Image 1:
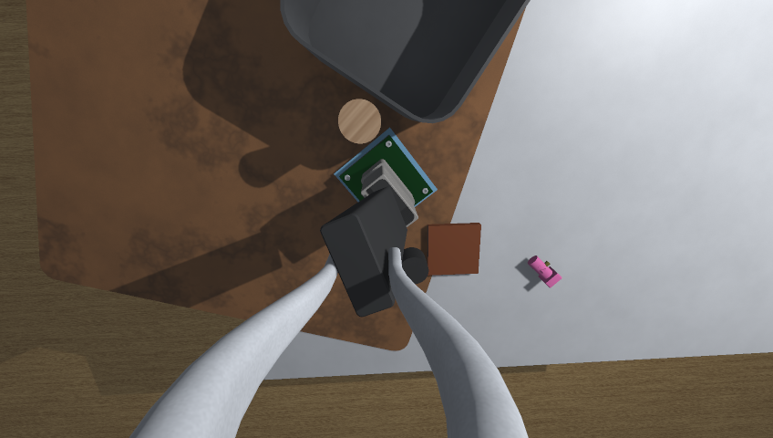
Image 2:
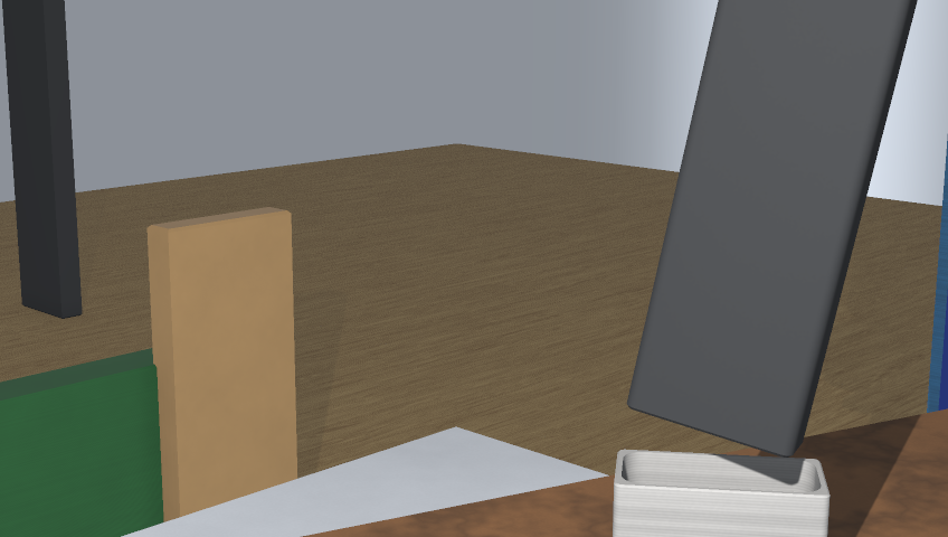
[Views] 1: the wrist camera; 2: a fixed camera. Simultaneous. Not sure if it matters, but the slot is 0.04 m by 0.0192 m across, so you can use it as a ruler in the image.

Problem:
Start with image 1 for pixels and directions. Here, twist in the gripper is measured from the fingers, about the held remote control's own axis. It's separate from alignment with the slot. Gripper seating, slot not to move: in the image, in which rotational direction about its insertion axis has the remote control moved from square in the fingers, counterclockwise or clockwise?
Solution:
Counterclockwise
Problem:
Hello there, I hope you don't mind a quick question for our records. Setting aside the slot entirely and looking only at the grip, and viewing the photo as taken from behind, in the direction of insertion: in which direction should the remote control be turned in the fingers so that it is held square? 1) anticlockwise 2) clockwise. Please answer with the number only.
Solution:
2
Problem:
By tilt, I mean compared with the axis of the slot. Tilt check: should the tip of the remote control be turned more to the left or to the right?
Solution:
left
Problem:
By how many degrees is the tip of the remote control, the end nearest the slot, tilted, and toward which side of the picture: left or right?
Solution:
6° to the right
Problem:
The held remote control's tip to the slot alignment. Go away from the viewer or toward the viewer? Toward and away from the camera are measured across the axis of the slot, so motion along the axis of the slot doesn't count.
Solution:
Toward
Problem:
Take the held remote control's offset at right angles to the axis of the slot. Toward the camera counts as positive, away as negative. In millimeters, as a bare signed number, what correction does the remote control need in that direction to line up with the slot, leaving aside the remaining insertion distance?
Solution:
2
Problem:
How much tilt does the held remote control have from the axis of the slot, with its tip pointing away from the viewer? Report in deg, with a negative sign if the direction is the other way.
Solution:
9
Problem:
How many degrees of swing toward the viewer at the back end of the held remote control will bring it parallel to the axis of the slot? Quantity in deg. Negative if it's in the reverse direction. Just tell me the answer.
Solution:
-9
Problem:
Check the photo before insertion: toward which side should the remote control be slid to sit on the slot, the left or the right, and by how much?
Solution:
The right, 1 mm
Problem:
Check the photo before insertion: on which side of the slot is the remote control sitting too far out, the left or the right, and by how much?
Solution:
The left, 1 mm
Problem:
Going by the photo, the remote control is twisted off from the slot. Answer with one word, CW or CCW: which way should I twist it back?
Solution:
CCW
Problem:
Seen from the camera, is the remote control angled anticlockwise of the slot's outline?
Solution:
No
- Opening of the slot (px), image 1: [390, 205]
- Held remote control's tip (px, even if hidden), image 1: [389, 212]
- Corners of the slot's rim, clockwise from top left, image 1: [362, 192], [383, 176], [416, 217], [396, 233]
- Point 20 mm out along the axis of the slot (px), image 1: [391, 213]
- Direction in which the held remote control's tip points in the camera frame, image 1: [0.10, -0.17, 0.98]
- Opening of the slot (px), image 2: [719, 471]
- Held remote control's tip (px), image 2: [713, 425]
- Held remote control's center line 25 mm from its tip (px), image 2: [741, 310]
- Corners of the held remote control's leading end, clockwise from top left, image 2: [627, 407], [645, 394], [800, 442], [787, 458]
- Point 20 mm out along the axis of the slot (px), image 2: [723, 378]
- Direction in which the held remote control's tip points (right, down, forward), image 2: [-0.19, 0.96, 0.23]
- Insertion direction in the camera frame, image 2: [0.00, 0.98, 0.21]
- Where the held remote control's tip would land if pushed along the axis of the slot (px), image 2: [712, 467]
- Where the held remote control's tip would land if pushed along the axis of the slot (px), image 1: [389, 208]
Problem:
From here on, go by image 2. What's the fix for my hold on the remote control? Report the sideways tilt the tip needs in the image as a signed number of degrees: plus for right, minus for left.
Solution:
11°
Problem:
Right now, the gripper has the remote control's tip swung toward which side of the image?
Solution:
Left
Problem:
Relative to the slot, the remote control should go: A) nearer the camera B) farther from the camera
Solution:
A
